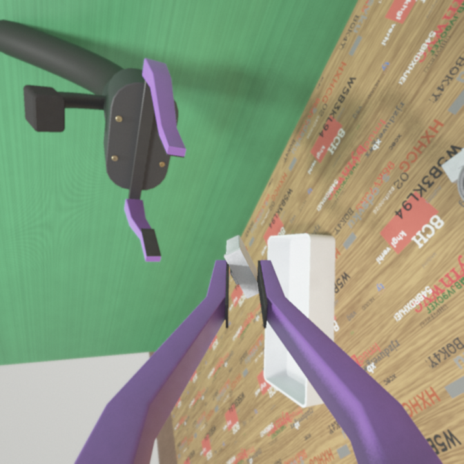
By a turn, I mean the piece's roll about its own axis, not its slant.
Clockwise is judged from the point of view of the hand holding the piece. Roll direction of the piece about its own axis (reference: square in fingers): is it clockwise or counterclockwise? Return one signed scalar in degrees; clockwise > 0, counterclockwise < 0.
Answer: -26
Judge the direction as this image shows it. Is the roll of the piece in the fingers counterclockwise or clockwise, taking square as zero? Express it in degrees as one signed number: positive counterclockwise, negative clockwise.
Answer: 26
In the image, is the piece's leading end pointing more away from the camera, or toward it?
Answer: away
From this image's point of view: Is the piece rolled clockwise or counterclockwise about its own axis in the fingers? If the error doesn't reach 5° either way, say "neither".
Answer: counterclockwise
